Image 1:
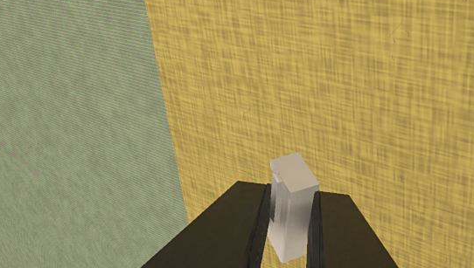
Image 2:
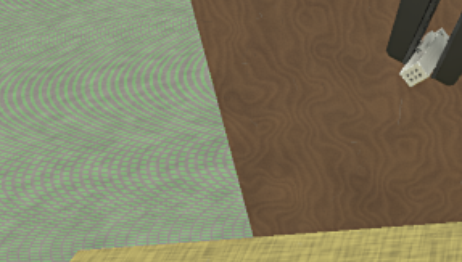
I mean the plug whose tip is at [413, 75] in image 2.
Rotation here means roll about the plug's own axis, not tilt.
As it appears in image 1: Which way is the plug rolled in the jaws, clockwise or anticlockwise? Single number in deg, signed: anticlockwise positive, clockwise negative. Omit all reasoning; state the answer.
31
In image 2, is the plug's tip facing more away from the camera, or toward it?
Toward
